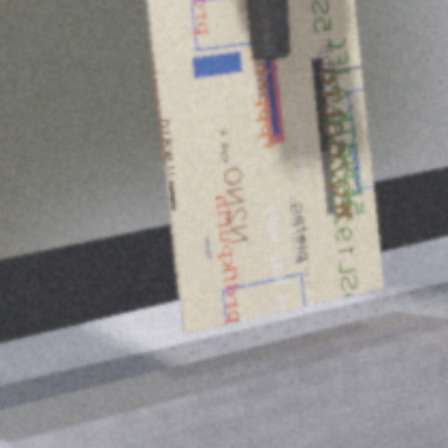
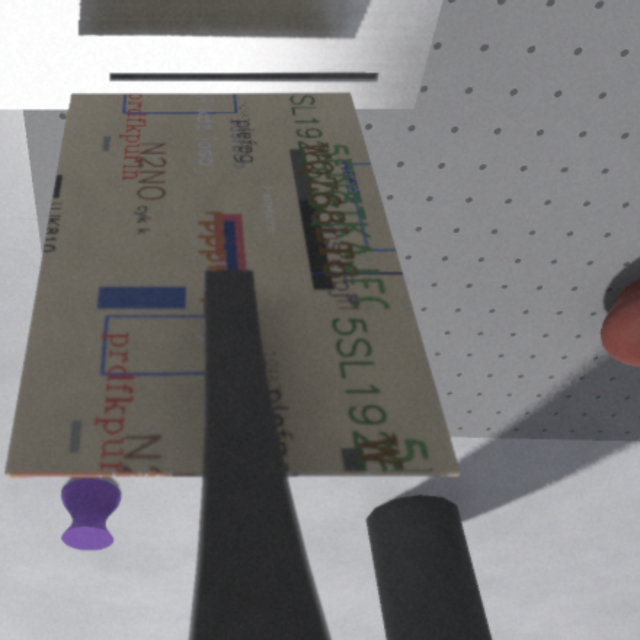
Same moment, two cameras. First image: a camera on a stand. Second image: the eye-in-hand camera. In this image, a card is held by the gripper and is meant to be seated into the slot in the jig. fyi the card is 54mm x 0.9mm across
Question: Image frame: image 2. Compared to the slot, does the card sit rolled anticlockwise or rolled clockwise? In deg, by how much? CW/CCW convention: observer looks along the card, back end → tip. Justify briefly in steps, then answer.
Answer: Across its tip, its midline runs from (78, 94) to (342, 93)
Matched to the slot, that would run from (78, 94) to (342, 93)
So it's rolled about 0°
Answer: 0 degrees

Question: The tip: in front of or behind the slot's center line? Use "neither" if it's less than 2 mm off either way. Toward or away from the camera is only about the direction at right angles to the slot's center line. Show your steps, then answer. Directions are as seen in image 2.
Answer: Image 2: tip at (210, 93), slot at (243, 77)
Image 1: tip at (287, 310), slot at (324, 351)
Let g be the gap along the axis, d the offset away from image 2's camera, and s the offset to the right in image 2
s ≈ -6.7 mm
In image 2 it looks 2.2 mm out along the axis: 0.51 g + 0.86 d + 0.03 s = 2.2
In image 1 it looks 9.9 mm out along the axis: 0.98 g - 0.15 d + 0.14 s = 9.9
Solving: g = 10.5 mm, d = -3.5 mm
Answer: In front

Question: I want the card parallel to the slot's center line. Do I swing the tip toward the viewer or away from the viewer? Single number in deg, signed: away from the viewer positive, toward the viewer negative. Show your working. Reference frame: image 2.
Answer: Tip at (210, 93)
30 mm back along its center line: (215, 188)
If it were straight, that would be at (215, 191)
The difference has a component of 3.3 px toward the viewer
At about 4.78 px/mm, that's 3.3 / 4.78 = 0.7 mm
Its back end leans asin(0.7 / 30) = 1° that way, so its tip points away from the viewer
Answer: -1
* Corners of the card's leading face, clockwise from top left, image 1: (188, 332), (376, 289), (378, 289), (190, 333)
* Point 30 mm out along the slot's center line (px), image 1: (311, 219)
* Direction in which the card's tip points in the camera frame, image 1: [0.10, 0.99, 0.07]
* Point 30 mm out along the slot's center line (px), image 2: (252, 166)
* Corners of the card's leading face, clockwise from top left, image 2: (77, 92), (343, 91), (342, 95), (78, 96)
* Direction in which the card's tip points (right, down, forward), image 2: [0.00, -0.75, 0.67]
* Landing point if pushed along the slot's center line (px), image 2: (209, 65)
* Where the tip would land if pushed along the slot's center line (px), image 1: (291, 356)
